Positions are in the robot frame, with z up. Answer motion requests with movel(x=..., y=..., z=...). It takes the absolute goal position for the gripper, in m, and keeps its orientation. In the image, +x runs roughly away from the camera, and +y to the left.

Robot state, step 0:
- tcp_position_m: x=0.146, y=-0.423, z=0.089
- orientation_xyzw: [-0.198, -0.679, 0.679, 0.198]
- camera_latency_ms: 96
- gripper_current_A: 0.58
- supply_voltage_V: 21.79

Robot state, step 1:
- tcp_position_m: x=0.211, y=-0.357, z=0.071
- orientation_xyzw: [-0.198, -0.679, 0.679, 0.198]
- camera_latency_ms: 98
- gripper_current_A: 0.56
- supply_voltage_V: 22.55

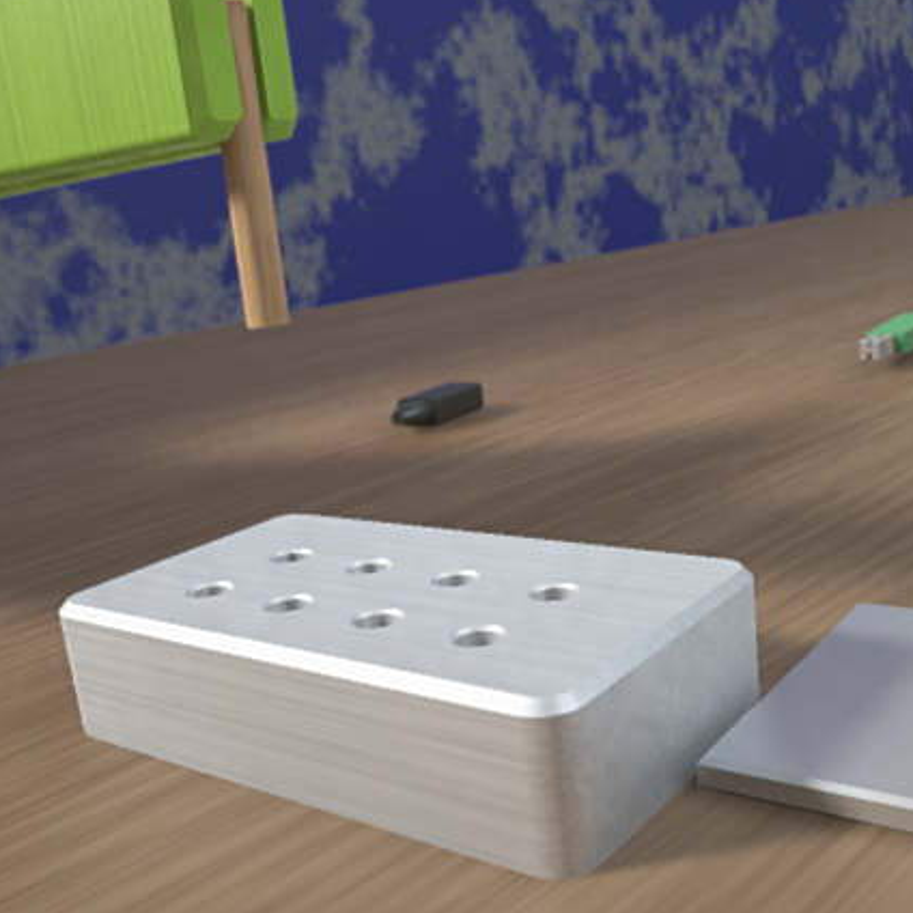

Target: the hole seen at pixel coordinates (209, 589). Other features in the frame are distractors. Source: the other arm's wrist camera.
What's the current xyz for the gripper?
x=0.211, y=-0.357, z=0.071
